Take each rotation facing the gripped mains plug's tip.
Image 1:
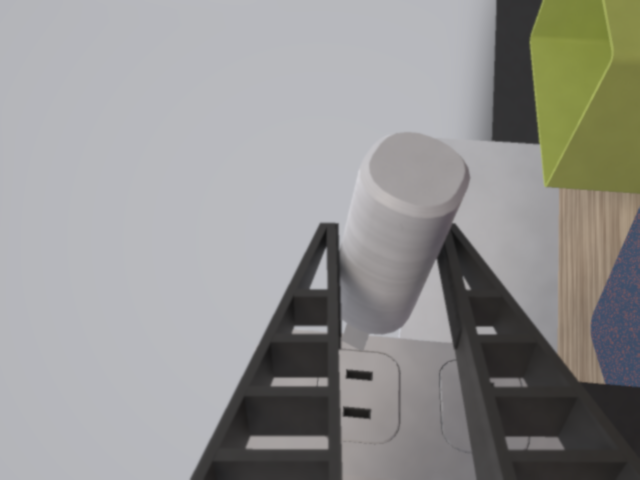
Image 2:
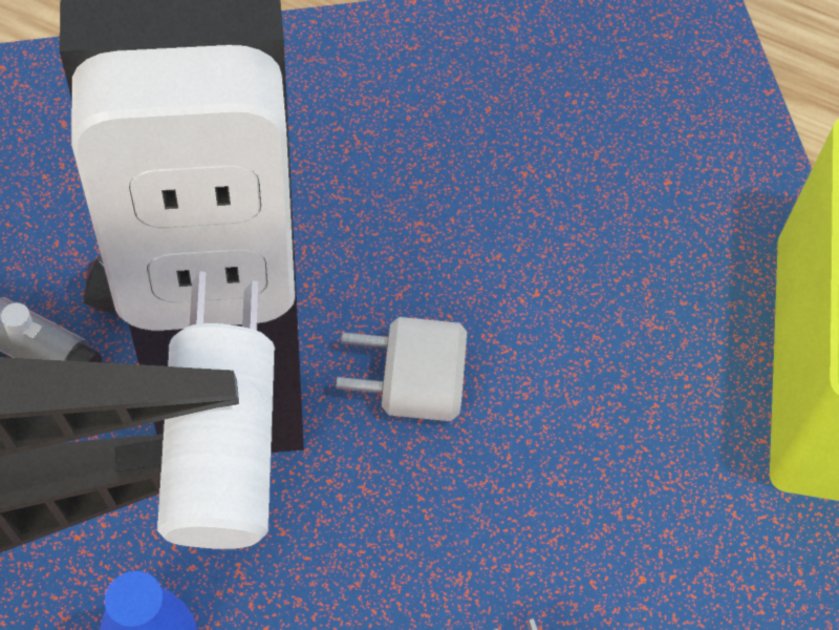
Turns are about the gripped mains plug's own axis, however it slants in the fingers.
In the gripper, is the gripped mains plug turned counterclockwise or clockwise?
counterclockwise
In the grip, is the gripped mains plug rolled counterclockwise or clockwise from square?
counterclockwise
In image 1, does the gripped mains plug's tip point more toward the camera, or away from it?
away
